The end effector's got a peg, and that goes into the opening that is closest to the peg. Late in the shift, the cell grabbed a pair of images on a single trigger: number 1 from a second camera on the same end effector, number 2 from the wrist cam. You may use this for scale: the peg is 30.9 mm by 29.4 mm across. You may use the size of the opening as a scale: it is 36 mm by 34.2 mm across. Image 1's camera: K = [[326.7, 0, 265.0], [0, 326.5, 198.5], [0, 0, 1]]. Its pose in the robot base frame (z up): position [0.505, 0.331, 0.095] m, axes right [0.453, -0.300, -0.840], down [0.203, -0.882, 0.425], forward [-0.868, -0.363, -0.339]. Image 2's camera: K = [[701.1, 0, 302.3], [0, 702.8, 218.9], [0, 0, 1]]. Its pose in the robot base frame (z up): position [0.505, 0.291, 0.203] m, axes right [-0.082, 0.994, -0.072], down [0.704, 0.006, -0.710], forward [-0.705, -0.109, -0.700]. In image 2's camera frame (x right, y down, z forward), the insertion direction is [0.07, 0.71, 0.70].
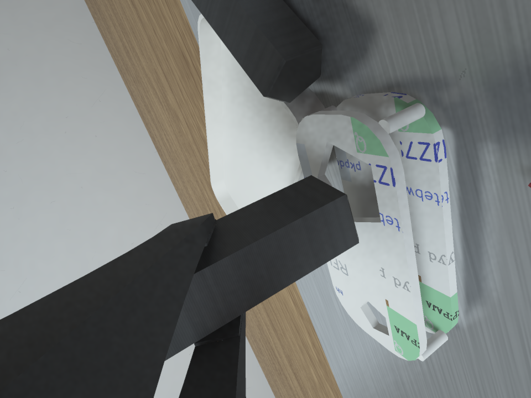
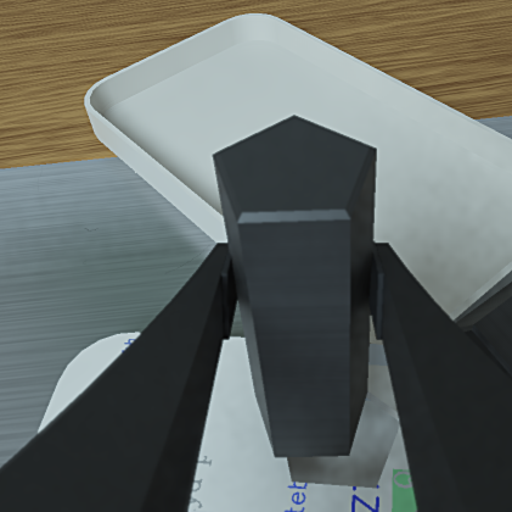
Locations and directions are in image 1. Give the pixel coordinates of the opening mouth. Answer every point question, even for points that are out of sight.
(346, 186)
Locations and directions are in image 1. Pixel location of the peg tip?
(332, 211)
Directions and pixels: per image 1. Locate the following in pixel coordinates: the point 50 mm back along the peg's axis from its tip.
(215, 274)
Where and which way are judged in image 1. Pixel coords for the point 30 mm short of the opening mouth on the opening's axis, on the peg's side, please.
(282, 221)
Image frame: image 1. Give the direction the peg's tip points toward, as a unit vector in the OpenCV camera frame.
[0.84, -0.40, 0.36]
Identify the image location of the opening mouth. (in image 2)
(337, 431)
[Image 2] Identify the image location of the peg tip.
(311, 412)
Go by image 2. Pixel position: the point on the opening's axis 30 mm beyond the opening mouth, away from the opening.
(333, 370)
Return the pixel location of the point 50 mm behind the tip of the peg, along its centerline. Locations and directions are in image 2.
(303, 296)
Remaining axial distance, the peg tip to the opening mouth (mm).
9 mm
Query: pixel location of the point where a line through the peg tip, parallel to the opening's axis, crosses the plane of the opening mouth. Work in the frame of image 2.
(313, 429)
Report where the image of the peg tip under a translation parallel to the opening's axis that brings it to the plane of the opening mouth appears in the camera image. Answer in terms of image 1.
(349, 201)
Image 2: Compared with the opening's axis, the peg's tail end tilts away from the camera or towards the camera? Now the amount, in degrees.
Towards, 1 degree
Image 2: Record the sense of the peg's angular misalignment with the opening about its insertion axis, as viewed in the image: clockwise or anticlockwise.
anticlockwise
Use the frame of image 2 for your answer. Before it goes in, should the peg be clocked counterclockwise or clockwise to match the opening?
clockwise
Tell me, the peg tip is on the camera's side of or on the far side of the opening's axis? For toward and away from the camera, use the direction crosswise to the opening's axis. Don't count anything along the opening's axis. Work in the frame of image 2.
Far side
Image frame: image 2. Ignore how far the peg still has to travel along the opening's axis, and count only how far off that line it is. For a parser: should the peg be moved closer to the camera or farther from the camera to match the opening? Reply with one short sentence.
It should be moved closer to the camera.
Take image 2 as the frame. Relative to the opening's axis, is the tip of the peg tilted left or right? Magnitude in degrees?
Left, 1 degree
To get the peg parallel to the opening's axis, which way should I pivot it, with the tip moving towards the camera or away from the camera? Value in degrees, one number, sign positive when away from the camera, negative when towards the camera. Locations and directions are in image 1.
-1
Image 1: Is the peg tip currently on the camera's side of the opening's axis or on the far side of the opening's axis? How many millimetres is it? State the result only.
Far side, 4 mm
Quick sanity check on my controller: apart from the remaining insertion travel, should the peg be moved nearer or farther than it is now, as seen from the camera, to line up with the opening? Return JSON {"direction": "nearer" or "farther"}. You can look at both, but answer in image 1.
{"direction": "nearer"}
